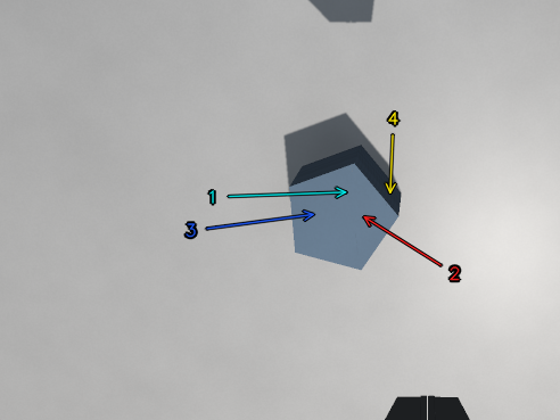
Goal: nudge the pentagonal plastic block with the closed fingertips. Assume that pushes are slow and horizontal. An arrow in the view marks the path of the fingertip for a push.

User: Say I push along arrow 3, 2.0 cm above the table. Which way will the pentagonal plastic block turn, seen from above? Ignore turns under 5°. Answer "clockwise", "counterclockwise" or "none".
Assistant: none
